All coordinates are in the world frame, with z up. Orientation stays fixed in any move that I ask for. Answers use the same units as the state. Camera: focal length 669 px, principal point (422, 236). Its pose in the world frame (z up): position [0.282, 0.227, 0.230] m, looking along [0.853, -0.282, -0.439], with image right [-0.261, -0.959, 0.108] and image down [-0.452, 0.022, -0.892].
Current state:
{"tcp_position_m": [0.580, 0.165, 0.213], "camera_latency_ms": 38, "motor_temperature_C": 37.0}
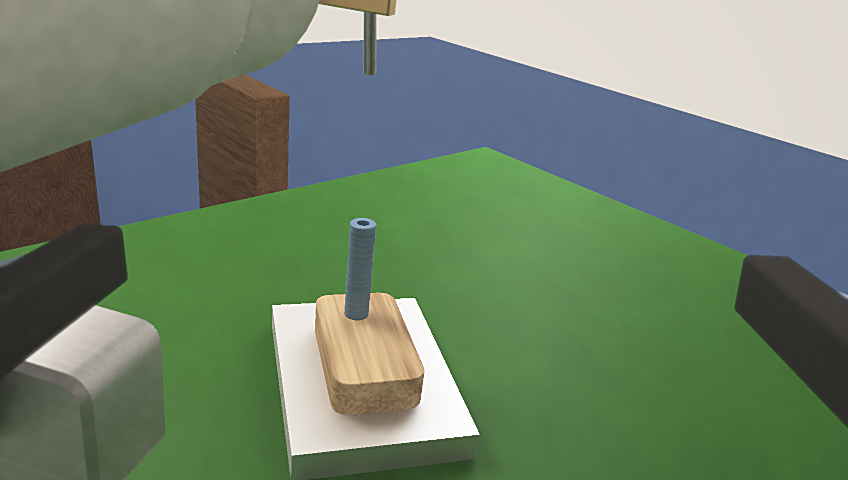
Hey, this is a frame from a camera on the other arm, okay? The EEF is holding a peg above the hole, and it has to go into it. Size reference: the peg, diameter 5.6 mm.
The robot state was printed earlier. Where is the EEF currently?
[0.580, 0.165, 0.213]

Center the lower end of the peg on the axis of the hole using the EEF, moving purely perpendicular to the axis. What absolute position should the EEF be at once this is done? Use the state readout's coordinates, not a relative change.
[0.580, 0.163, 0.213]

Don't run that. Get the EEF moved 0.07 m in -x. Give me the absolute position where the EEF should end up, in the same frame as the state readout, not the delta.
[0.510, 0.165, 0.213]

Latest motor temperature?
37.0 C
